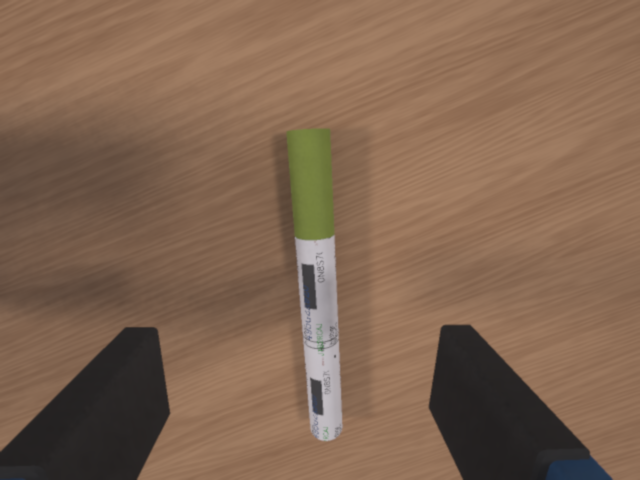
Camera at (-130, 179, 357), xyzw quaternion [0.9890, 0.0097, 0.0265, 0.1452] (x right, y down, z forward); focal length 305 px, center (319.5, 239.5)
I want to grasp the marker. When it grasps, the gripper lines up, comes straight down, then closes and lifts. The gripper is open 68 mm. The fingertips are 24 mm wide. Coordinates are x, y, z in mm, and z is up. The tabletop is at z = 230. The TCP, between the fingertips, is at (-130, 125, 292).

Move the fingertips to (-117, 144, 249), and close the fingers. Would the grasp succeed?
No.

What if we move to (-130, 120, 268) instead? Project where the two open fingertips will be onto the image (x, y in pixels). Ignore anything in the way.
(199, 332) and (402, 330)

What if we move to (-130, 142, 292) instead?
(156, 312) and (442, 310)

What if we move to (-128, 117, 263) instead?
(211, 330) and (403, 328)

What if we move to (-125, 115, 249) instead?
(228, 314) and (397, 313)
